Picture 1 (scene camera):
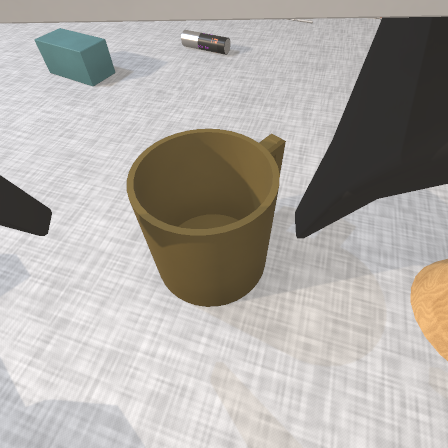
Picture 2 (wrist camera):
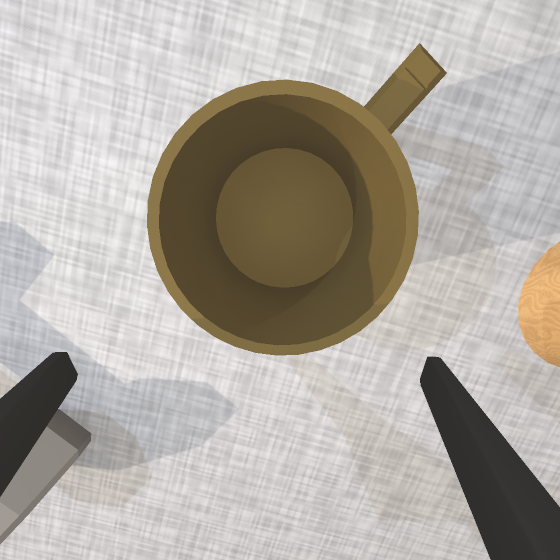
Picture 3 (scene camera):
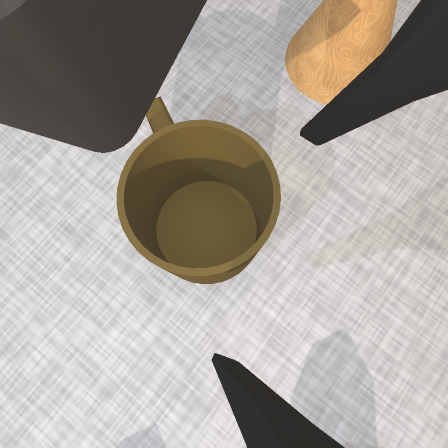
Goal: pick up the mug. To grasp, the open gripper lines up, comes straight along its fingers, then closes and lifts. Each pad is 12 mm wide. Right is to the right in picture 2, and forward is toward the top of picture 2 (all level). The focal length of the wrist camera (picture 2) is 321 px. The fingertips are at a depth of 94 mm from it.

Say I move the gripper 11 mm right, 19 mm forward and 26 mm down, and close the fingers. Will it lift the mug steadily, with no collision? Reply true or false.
true

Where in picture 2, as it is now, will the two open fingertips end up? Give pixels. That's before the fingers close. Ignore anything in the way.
(140, 281) and (428, 283)

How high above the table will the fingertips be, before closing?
62 mm

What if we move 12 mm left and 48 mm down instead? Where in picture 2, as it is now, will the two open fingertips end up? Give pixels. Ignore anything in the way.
(116, 312) and (349, 315)

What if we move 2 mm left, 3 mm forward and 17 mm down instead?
(98, 333) and (398, 337)

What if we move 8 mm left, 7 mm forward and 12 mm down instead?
(68, 325) and (383, 329)

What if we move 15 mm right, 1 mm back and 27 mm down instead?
(159, 333) and (434, 336)
